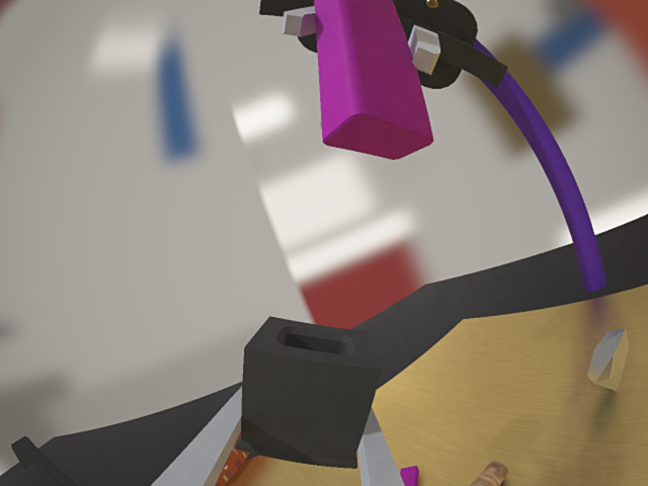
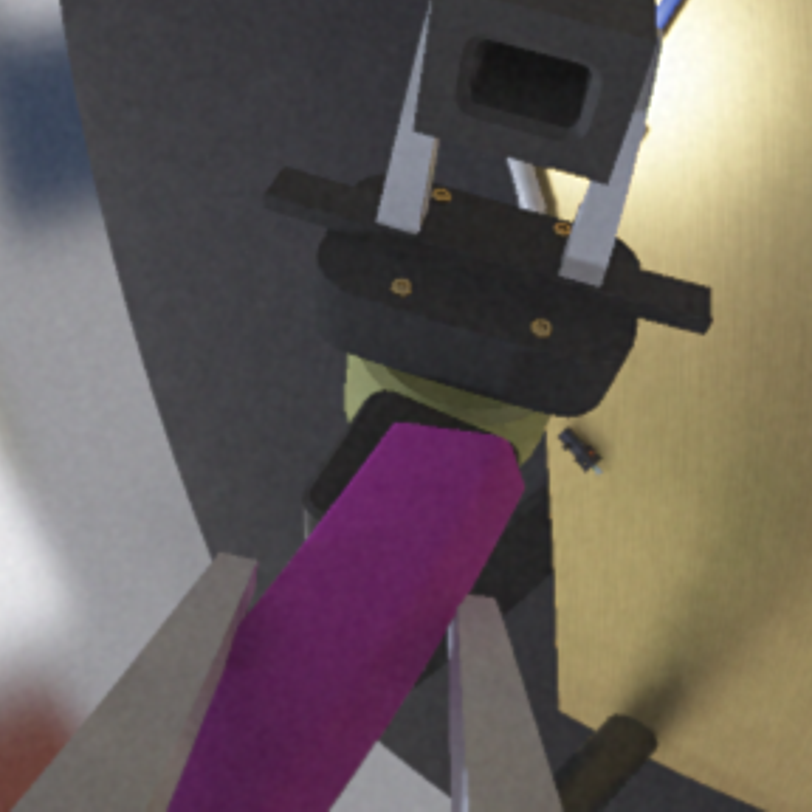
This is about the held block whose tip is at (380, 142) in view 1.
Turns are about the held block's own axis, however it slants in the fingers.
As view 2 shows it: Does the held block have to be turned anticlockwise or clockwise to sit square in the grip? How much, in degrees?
28 degrees clockwise

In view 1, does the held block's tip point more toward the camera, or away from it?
Toward

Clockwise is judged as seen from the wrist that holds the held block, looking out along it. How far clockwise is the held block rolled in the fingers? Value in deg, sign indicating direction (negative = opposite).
-28

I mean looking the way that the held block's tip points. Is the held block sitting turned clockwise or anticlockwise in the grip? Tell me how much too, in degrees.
28 degrees anticlockwise

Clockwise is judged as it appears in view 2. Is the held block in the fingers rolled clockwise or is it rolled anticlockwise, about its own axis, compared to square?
Anticlockwise
